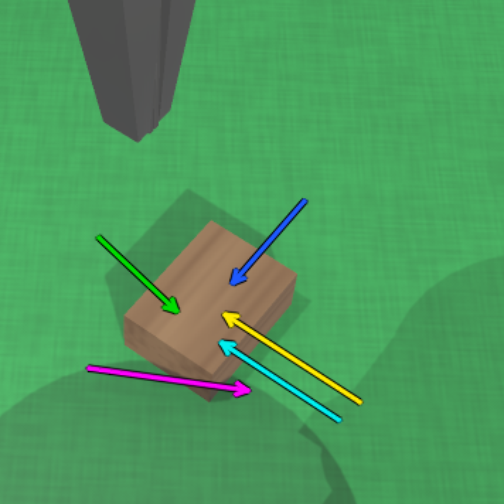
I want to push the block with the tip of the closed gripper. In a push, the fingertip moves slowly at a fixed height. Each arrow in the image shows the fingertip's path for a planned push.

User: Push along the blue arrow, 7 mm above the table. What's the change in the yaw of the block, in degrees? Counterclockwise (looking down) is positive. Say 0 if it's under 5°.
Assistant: 0
